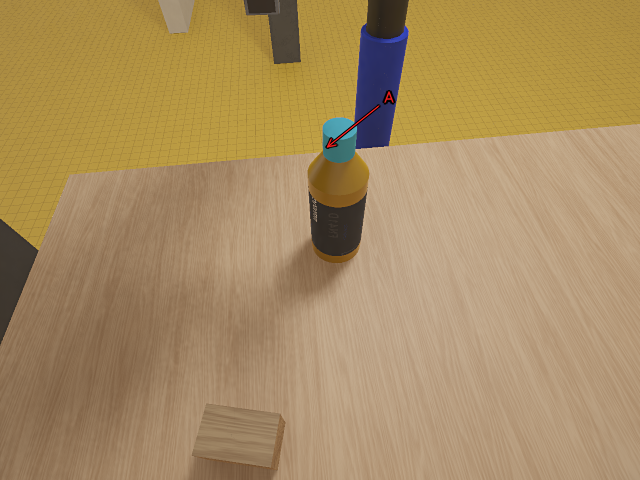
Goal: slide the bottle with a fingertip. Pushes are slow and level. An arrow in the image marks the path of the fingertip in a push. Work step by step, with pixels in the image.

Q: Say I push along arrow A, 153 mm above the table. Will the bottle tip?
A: Center of mass: (337, 204)
Path: (378, 105) to (327, 146)
The push is 153 mm up, and the edge of the base is 28 mm past the center of mass.
Tipping takes table friction over about 0.2, and most tables have more.
Answer: Yes
